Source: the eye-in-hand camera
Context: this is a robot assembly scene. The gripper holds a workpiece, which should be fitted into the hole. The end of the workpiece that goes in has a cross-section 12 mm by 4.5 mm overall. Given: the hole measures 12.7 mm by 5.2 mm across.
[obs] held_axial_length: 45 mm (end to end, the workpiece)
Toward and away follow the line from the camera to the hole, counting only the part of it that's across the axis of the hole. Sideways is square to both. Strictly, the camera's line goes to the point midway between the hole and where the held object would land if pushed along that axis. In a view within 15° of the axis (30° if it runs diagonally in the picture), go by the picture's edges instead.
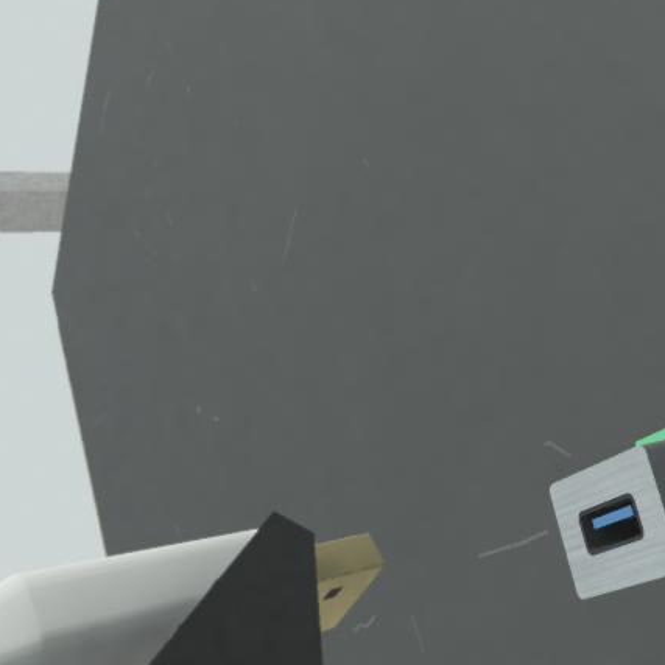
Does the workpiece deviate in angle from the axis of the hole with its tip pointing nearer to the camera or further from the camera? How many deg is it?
17° further

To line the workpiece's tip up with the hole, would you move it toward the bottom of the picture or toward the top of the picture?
down

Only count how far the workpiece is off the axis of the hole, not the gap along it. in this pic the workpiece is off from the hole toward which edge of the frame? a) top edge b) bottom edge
a

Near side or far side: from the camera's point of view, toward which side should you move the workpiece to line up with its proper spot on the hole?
Near side

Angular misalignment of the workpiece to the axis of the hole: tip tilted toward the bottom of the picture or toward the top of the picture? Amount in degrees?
1° down

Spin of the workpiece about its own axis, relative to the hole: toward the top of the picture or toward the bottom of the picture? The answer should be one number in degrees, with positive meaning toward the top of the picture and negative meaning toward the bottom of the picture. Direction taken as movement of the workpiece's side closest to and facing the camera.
+24

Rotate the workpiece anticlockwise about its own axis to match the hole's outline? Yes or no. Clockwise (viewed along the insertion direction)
no

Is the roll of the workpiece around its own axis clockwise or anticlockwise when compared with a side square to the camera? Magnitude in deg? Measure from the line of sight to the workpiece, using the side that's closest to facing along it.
27° anticlockwise
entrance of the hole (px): (609, 525)
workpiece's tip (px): (352, 580)
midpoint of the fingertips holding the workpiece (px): (233, 602)
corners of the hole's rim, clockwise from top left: (580, 516), (630, 496), (642, 534), (590, 552)
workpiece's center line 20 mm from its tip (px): (196, 621)
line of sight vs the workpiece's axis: 50°
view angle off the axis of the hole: 52°
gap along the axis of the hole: 39.0 mm
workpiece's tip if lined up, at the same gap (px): (358, 601)
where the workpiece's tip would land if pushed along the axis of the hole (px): (602, 508)
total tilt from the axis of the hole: 17°
